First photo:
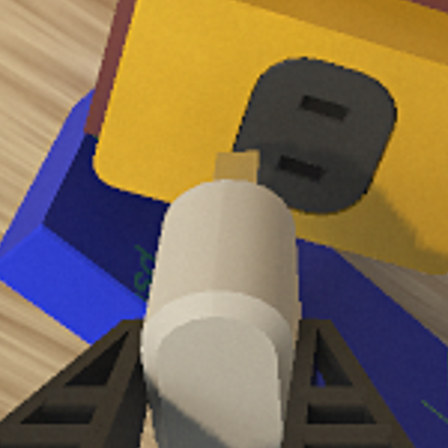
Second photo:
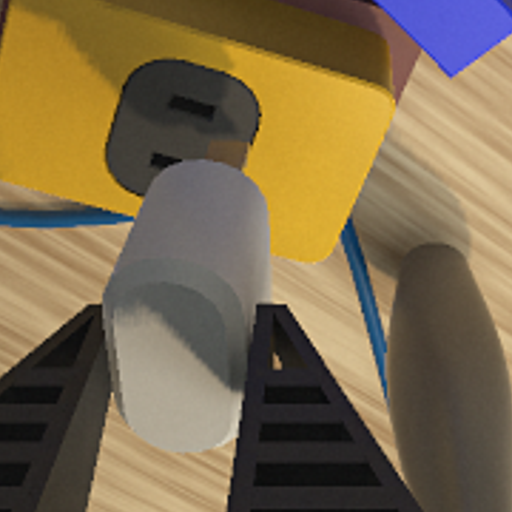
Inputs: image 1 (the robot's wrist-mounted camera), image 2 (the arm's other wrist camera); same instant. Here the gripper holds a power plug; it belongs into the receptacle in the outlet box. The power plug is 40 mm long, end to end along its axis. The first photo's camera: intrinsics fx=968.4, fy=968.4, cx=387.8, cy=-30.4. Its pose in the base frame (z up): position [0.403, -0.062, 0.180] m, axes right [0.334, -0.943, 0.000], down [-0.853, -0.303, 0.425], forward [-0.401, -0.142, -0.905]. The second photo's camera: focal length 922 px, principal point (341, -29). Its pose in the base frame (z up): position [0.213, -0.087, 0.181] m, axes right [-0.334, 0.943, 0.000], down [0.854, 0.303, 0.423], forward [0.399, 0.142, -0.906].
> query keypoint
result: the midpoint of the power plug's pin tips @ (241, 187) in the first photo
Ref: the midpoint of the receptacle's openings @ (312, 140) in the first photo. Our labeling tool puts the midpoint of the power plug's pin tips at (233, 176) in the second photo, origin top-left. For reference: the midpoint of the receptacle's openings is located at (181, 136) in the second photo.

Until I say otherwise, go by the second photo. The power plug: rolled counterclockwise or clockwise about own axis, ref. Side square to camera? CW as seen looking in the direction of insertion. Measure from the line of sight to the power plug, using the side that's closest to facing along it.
counterclockwise
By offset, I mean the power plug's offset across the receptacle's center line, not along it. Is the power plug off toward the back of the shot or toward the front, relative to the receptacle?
Toward the front
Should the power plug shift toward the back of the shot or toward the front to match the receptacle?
Toward the back
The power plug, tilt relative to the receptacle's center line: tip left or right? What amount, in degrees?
5 degrees right
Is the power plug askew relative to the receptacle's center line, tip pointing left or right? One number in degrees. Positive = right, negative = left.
5
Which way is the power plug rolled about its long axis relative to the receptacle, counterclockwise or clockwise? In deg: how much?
20 degrees counterclockwise
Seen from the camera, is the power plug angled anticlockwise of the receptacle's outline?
Yes
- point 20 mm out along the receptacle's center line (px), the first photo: (302, 220)
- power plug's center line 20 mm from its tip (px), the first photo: (232, 282)
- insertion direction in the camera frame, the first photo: [0.00, -0.43, 0.90]
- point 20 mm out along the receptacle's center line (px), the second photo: (161, 213)
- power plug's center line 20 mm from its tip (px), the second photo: (207, 261)
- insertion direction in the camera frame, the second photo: [0.00, -0.42, 0.91]
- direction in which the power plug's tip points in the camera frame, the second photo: [0.08, -0.40, 0.91]
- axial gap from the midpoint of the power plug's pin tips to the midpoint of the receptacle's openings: 11.8 mm
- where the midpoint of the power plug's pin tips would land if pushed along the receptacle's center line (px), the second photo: (240, 134)
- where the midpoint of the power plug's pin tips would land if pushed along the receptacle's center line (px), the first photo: (250, 143)
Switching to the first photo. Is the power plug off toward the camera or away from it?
away
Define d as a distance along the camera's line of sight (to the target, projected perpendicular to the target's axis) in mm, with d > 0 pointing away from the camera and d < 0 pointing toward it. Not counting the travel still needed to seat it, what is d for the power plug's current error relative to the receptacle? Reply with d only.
2.4
